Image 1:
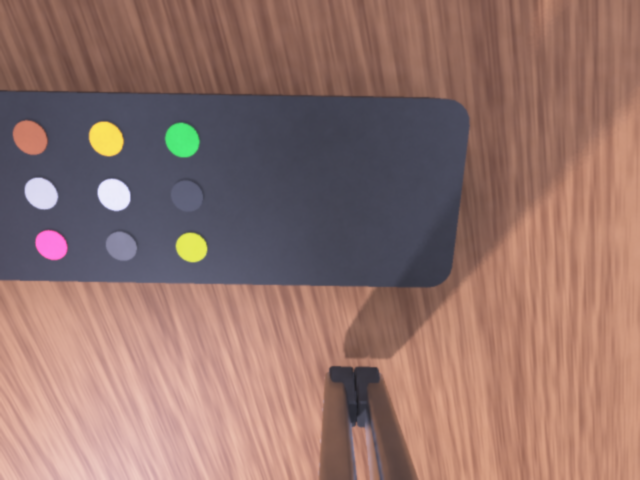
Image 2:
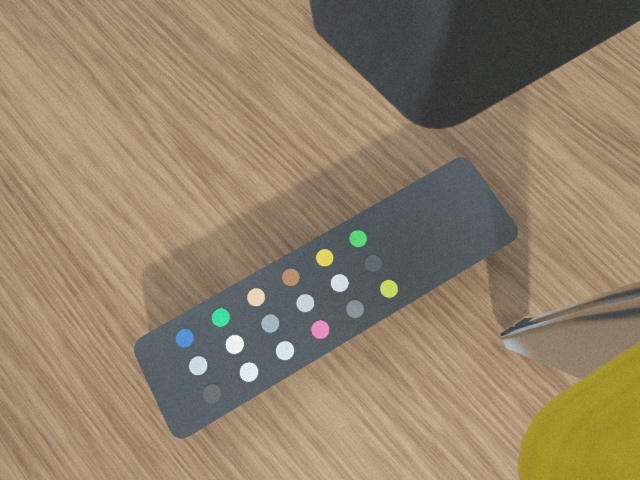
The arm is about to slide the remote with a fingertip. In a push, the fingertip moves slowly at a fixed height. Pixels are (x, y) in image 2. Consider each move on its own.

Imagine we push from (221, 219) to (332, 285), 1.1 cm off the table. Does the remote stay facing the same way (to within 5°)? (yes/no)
yes

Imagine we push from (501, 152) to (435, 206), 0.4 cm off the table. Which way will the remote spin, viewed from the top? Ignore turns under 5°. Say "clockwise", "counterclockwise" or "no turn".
no turn

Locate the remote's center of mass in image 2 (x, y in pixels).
(330, 289)

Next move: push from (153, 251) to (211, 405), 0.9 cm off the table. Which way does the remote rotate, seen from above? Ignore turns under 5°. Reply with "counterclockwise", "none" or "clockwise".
counterclockwise

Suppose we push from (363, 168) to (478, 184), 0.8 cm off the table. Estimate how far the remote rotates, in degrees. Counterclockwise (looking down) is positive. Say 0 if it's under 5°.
-10

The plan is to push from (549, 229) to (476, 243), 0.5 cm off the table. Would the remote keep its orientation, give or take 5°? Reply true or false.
true

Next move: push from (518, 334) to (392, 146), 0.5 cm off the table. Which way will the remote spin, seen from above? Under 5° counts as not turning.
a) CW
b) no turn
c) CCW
c

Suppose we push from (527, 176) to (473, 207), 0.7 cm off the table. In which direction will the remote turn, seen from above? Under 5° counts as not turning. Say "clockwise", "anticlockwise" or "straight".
straight

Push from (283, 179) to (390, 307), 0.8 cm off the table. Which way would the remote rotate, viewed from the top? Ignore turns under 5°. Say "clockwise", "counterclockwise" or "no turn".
clockwise
